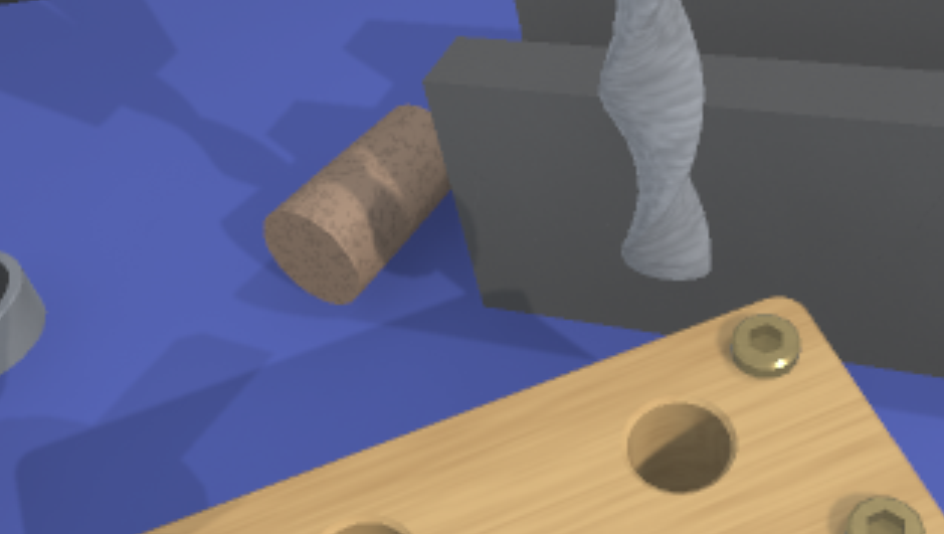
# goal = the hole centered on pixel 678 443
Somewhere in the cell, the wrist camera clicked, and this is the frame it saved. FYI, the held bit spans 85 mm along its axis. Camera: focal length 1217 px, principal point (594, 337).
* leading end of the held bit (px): (667, 263)
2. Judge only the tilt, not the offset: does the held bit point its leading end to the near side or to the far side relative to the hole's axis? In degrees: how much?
far side, 3 deg
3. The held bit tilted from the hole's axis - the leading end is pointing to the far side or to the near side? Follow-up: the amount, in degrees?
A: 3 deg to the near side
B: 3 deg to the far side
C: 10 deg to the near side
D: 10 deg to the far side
B
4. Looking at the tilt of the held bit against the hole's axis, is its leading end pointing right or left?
right
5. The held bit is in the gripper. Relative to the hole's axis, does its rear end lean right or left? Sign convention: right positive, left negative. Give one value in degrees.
-2
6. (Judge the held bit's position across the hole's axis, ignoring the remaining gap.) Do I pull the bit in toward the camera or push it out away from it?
Pull it in toward the camera, 19.2 mm.
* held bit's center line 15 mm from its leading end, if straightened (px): (662, 145)
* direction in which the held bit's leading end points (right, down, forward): [0.11, 0.55, 0.83]
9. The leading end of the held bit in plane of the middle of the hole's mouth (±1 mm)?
yes
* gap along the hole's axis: 0.3 mm
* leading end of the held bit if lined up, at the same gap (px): (678, 441)
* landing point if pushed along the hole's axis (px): (667, 265)
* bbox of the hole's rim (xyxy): [626, 399, 731, 488]
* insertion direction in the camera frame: [0.07, 0.60, 0.80]
